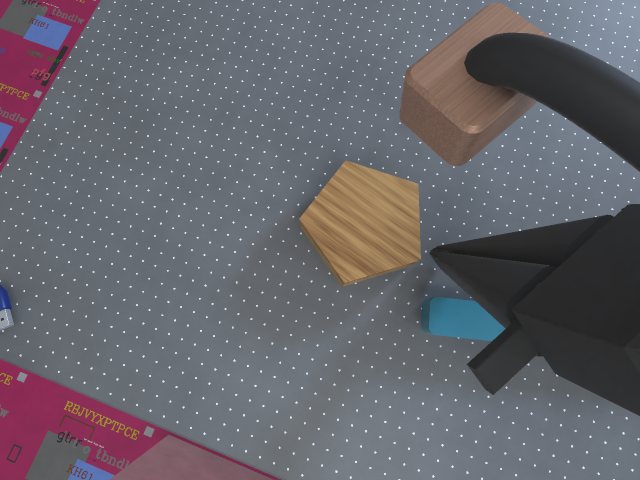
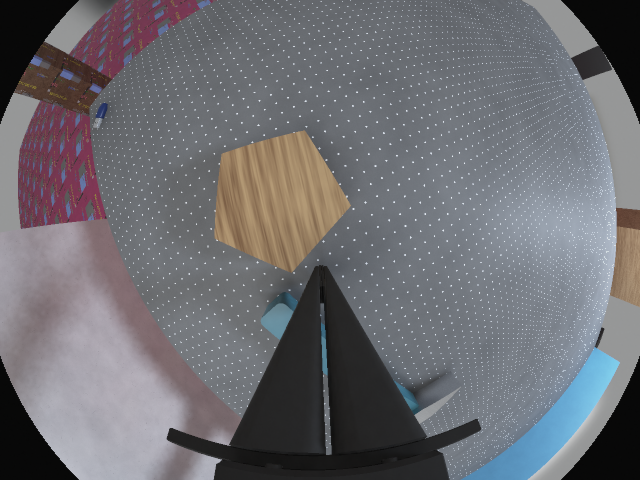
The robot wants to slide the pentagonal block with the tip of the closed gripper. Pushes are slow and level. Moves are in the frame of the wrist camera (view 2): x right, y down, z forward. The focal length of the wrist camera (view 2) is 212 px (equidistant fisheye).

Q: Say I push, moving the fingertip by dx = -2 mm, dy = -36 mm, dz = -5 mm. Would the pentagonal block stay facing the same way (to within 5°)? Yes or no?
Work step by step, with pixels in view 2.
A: The push goes from (320, 273) to (317, 221).
In view 2, it goes mostly up.
The center of mass is at (277, 200).
The push's line passes right of the center of mass.
Pushing up, right of the center of mass, turns it counterclockwise.
Answer: No
